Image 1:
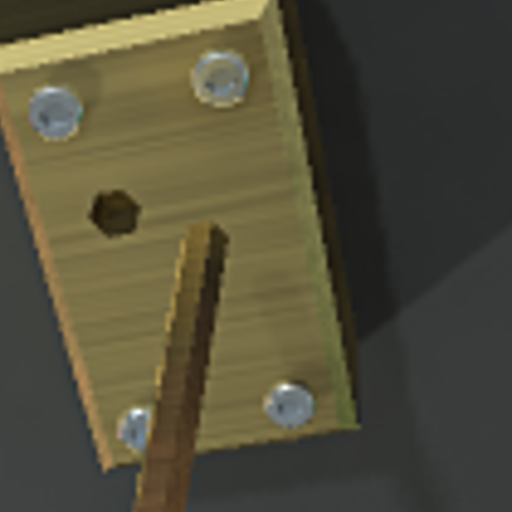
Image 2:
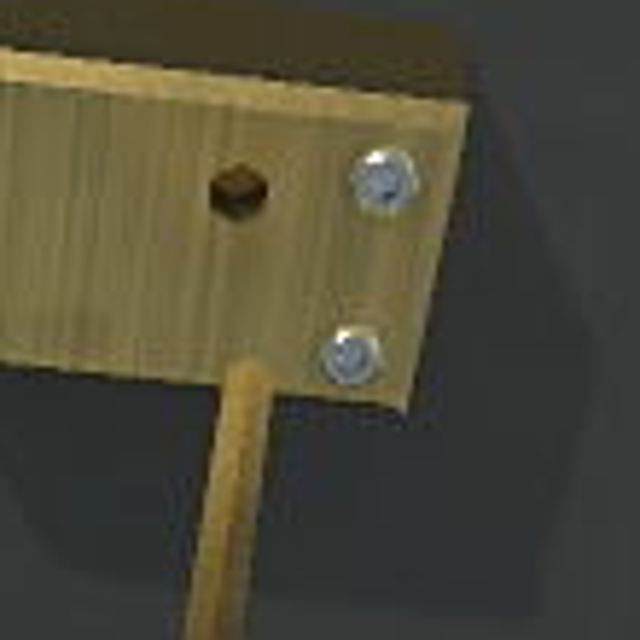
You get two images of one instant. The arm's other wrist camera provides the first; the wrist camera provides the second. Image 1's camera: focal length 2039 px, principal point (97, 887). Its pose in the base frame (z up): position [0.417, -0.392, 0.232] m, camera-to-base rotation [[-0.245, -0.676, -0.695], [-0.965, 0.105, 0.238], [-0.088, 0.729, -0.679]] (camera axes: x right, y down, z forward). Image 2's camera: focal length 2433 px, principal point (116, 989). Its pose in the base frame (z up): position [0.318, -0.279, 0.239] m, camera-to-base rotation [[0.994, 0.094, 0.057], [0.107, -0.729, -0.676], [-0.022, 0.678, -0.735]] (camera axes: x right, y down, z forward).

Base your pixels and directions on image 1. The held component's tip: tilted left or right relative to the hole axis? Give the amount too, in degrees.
Right, 2°

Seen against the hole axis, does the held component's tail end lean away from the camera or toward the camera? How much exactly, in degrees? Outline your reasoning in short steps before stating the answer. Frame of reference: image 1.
If it were straight, the held component would be seen about 29° from end-on
It's seen about 36° from end-on
Its tail end leans 36 - 29 = 7° away from the camera, so its tip points toward the camera
So: Away, 7°

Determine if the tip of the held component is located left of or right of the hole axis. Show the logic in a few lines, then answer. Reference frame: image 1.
Tip at (205, 238), hole at (115, 213)
Gap along the axis ≈ 11.0 mm
Pushed straight in, it lands at (212, 173)
Its miss has a component of 90.8 px right
Scale that way ≈ 11.44 px/mm
Offset = 90.8 / 11.44 = 7.9 mm
So: Right

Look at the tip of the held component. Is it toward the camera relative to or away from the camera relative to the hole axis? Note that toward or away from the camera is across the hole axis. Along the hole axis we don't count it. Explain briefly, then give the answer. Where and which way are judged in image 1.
Image 1: tip at (205, 238), hole at (115, 213)
Image 2: tip at (249, 381), hole at (238, 194)
Let g be the gap along the axis, d the offset away from image 1's camera, and s the offset to the right in image 1
s ≈ 7.9 mm
In image 1 it looks 0.7 mm out along the axis: 0.49 g + 0.87 d - 0.04 s = 0.7
In image 2 it looks 13.1 mm out along the axis: 0.42 g - 0.45 d + 0.79 s = 13.1
Solving: g = 11.0 mm, d = -5.0 mm
So: Toward
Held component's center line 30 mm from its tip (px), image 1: (163, 482)
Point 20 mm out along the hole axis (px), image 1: (95, 337)
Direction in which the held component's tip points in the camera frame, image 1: [0.13, -0.79, 0.59]
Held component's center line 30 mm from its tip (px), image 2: (220, 577)
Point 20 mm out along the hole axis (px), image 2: (242, 322)
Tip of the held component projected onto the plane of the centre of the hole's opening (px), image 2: (246, 310)

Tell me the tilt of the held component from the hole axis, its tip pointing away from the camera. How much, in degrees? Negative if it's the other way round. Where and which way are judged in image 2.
5
